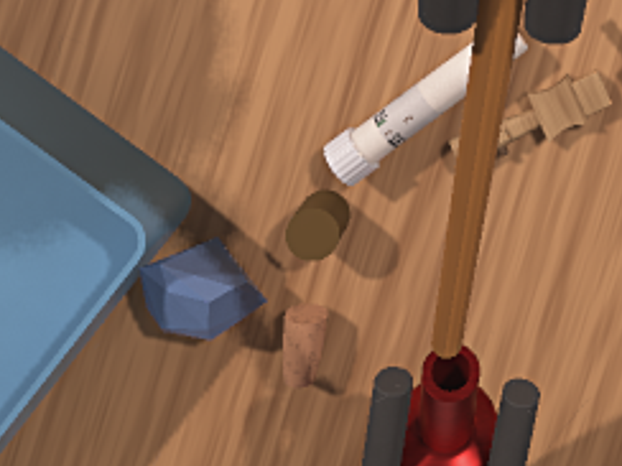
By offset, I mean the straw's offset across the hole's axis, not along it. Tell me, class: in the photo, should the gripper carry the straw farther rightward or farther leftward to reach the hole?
It should carry it farther rightward.
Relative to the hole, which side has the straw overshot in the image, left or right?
Left
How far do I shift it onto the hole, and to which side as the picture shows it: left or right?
2 mm to the right
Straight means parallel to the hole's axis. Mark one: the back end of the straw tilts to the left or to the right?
right
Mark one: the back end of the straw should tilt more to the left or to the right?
left
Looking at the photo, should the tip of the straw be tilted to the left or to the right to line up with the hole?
To the right.
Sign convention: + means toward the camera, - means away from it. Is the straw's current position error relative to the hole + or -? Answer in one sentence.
The error is +.
